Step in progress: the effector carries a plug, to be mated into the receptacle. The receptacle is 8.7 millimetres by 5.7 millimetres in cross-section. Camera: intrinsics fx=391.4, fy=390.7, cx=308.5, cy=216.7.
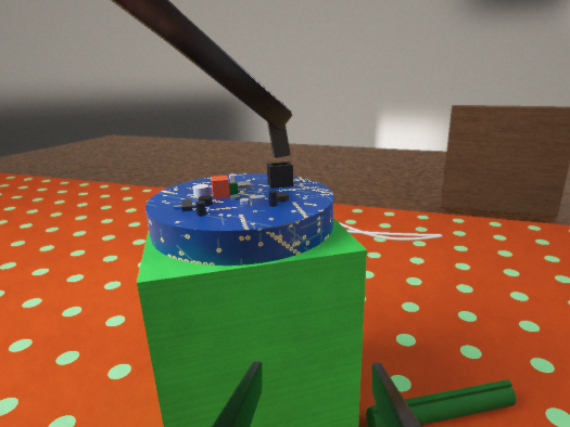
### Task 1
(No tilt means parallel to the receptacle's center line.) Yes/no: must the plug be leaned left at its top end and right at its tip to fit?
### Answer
no
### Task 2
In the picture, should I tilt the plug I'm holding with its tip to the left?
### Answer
Yes
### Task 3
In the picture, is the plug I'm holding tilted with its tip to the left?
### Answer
No
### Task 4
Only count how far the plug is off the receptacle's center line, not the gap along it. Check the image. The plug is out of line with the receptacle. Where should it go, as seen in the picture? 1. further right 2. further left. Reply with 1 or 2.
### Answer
2
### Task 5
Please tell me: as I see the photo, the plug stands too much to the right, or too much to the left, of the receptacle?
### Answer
Too much to the right
